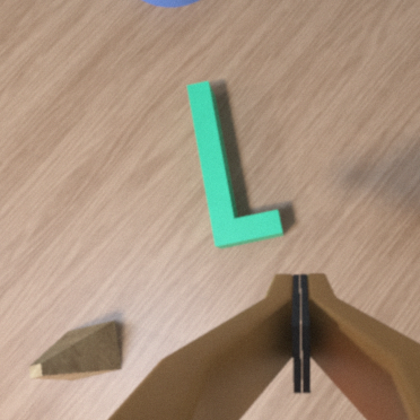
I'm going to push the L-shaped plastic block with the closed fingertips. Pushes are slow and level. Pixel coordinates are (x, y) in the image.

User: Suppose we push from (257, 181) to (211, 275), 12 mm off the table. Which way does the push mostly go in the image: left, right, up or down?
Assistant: down

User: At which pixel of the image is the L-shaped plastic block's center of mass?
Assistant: (223, 177)

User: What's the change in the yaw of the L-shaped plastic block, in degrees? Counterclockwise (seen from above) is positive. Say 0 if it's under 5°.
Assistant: -31
